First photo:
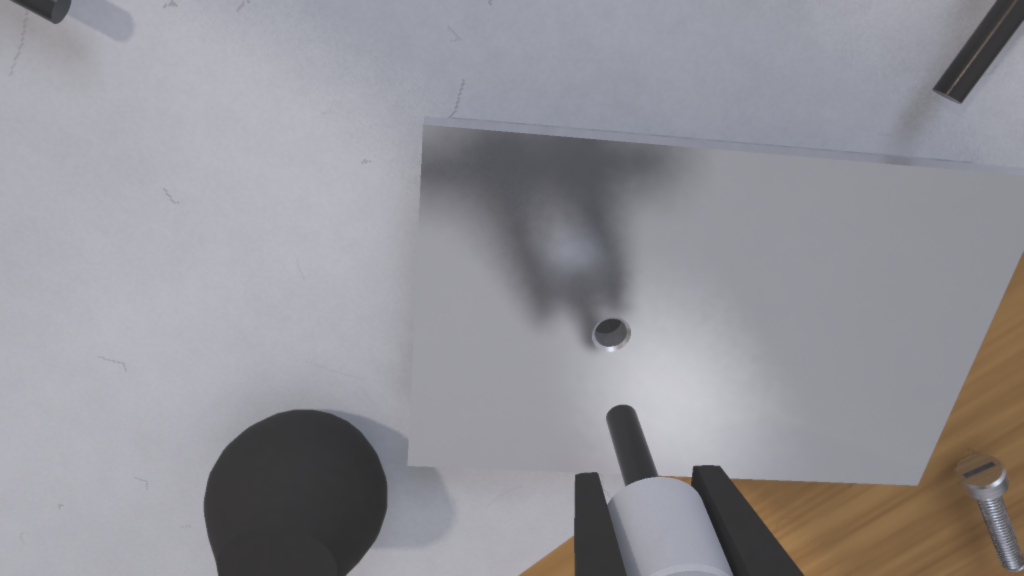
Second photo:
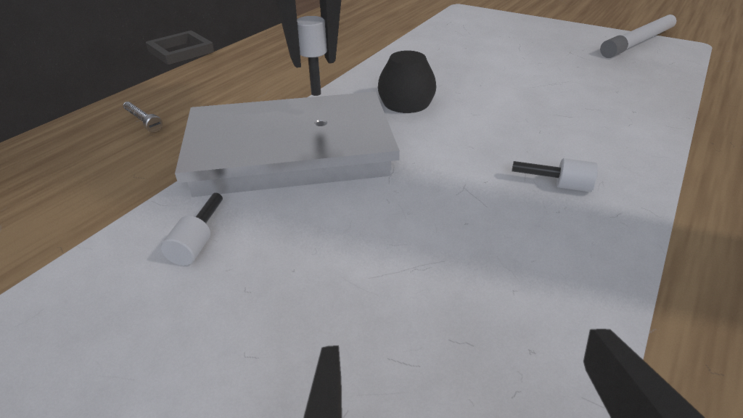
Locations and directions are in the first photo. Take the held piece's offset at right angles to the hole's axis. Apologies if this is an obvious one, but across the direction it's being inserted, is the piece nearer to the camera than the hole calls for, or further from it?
further
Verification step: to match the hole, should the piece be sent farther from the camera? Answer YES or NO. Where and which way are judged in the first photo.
NO
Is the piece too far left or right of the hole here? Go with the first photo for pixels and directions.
left
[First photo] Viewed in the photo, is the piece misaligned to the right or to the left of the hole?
Left
